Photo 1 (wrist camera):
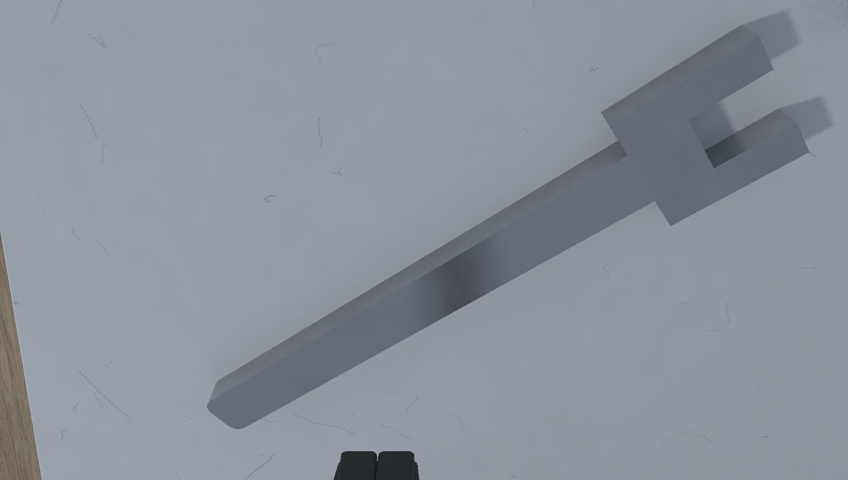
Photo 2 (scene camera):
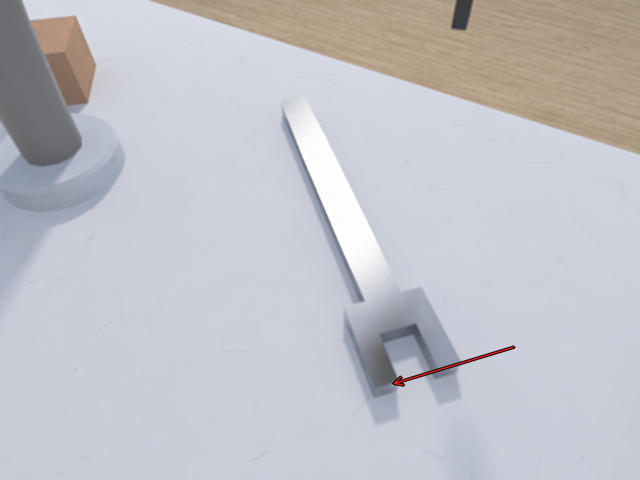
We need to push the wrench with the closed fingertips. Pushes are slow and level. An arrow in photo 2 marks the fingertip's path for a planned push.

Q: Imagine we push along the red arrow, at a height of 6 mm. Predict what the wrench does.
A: It slides, and turns clockwise by about 15° (seen from above).
